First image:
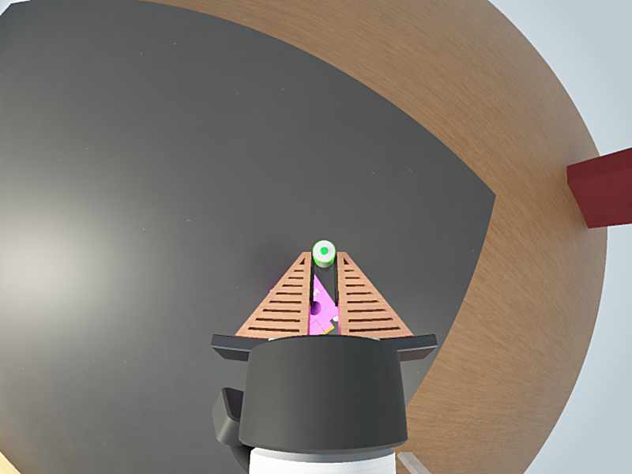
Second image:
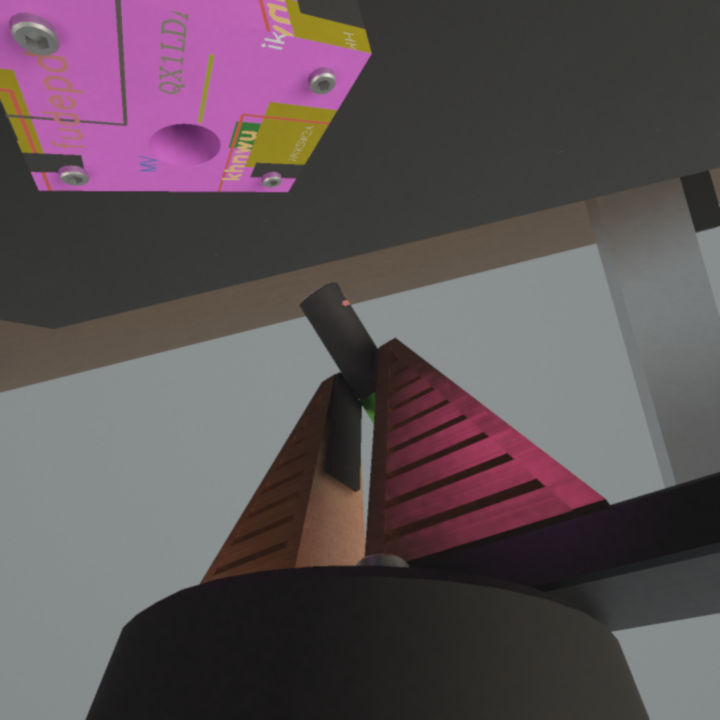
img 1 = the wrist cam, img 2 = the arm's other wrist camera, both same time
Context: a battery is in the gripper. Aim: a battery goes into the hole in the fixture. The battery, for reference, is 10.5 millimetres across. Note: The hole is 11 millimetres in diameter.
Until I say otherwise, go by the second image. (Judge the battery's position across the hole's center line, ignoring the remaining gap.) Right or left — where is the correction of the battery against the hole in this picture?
Left
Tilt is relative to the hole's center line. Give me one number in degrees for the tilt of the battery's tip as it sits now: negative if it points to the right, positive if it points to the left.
+17.7°
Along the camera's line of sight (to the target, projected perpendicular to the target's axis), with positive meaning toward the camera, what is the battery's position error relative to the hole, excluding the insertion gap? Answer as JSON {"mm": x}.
{"mm": -27.8}
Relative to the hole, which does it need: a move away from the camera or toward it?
toward
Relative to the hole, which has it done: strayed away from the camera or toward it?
away
